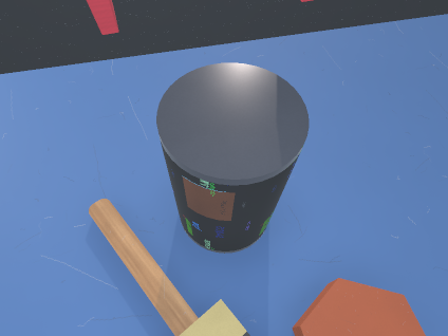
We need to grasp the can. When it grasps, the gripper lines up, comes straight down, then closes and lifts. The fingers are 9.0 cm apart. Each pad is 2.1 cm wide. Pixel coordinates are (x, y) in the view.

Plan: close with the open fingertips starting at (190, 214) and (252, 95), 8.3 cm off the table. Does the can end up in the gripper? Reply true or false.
true
